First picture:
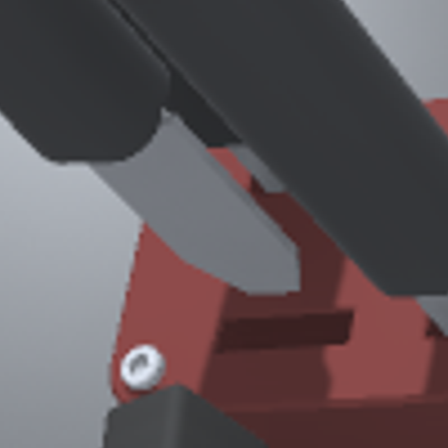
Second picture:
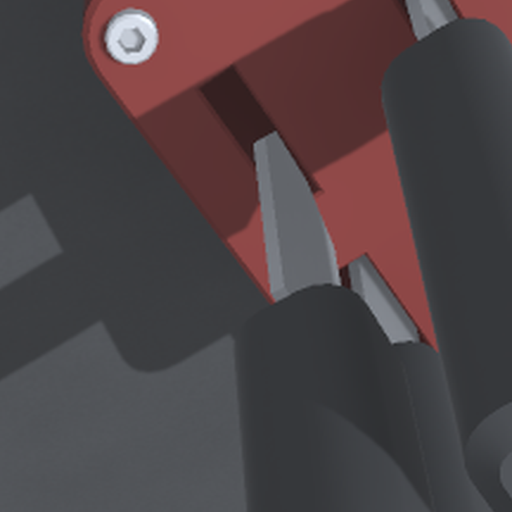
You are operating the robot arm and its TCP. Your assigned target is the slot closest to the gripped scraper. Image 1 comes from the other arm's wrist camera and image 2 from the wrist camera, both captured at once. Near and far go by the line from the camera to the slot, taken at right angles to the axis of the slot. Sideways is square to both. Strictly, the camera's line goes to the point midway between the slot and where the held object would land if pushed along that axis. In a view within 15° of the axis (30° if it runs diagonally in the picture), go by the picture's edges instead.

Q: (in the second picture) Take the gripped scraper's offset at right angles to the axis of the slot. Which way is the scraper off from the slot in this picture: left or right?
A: right
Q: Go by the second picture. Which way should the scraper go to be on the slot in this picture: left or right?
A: left
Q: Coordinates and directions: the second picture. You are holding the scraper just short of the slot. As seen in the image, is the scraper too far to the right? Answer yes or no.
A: Yes
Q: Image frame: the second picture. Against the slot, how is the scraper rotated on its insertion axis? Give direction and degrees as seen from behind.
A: Clockwise 3.1°
